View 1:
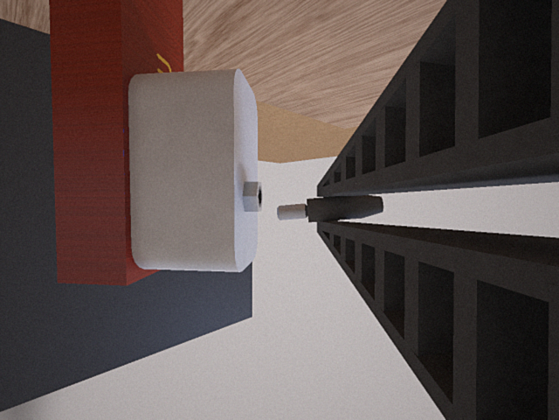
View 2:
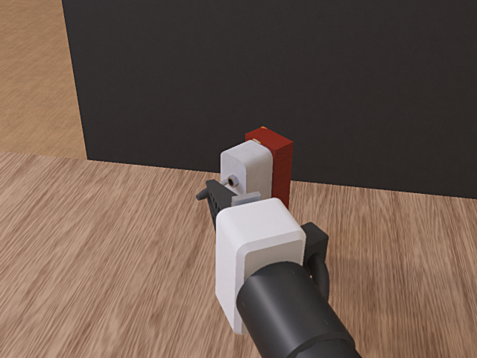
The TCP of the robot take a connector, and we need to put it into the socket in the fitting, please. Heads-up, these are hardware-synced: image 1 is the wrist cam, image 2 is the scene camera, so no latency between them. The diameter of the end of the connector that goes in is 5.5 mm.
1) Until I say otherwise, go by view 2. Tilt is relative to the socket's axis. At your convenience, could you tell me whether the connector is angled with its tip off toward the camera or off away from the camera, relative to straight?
Toward
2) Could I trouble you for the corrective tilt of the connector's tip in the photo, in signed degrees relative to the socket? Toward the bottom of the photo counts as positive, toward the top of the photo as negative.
+4°
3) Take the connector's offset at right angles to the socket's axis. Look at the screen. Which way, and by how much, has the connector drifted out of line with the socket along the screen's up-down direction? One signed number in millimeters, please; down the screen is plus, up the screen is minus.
-2.6 mm
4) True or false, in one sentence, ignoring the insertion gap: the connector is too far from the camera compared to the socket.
False, it is not too far from the camera.
